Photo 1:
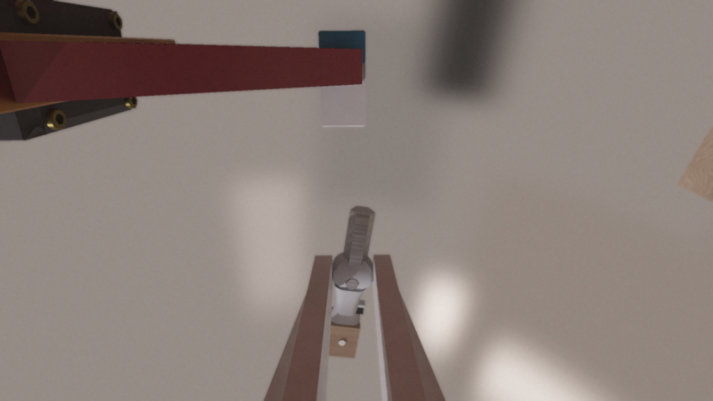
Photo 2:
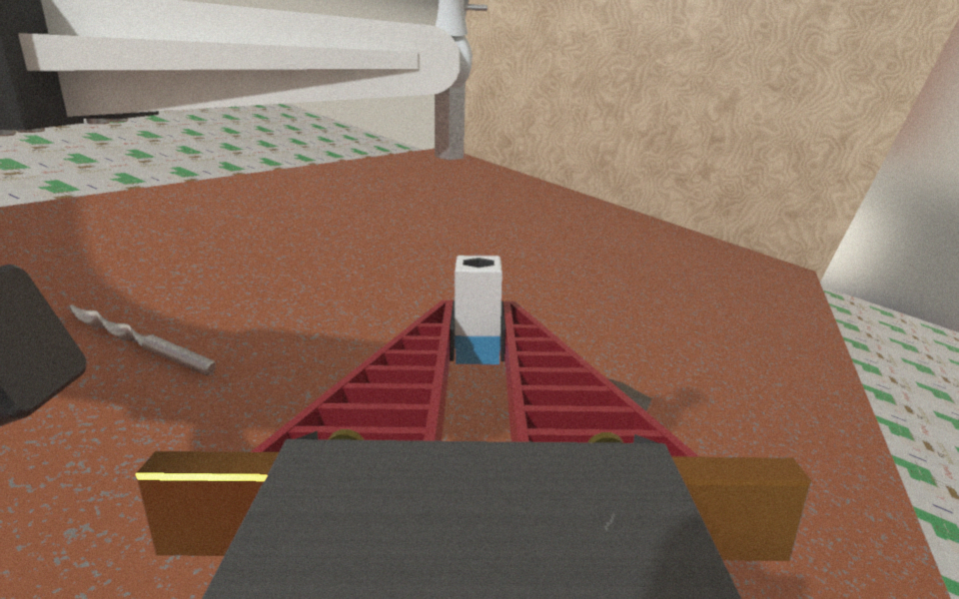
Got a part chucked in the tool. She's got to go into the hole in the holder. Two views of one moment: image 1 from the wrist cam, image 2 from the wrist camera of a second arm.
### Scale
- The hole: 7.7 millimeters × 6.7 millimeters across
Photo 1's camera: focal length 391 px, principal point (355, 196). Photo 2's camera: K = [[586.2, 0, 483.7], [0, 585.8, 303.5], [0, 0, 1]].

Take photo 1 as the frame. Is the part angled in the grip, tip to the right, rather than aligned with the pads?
Yes
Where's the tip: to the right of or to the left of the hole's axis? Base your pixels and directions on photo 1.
Right
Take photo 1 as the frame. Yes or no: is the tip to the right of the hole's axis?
Yes
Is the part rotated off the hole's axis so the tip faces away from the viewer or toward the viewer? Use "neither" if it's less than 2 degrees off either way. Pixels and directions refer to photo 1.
neither
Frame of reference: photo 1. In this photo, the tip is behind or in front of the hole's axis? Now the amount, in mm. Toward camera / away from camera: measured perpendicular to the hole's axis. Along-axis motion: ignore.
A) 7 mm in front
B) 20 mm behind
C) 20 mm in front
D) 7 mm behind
A
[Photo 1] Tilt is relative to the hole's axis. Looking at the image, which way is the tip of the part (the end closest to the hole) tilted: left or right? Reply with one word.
right
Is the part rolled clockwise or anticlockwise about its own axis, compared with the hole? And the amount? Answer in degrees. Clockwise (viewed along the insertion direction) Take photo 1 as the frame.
0 degrees
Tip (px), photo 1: (363, 210)
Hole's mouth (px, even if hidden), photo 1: (343, 123)
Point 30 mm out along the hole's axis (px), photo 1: (345, 220)
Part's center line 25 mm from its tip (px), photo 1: (350, 282)
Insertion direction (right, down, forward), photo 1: [-0.01, -0.93, -0.36]
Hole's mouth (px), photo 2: (478, 262)
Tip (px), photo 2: (449, 155)
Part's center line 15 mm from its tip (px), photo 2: (450, 86)
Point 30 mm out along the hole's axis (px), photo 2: (480, 130)
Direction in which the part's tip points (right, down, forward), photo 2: [-0.04, 0.87, 0.50]
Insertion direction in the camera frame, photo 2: [-0.02, 0.93, 0.36]
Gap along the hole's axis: 24 mm
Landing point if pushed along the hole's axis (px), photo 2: (449, 255)
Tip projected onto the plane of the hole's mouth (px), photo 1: (363, 128)
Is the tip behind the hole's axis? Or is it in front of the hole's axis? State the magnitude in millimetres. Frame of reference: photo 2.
Behind, 5 mm
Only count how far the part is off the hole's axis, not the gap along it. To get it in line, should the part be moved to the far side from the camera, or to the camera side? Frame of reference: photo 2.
To the camera side, 5 mm.
